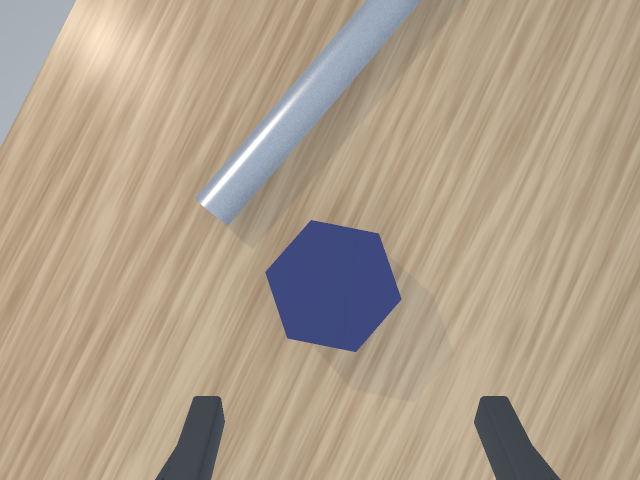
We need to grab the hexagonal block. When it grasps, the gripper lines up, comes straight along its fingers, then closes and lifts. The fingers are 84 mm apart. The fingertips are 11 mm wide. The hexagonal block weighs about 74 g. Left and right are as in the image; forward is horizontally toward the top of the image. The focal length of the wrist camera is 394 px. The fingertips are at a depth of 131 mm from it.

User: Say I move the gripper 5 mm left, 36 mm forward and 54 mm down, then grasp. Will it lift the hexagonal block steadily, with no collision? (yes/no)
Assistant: yes

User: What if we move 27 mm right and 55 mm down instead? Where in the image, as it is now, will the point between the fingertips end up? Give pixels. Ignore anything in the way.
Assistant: (397, 363)

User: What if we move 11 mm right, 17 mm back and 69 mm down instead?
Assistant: (362, 390)

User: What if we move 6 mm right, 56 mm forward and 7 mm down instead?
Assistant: (364, 242)

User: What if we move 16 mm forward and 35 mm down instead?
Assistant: (343, 337)
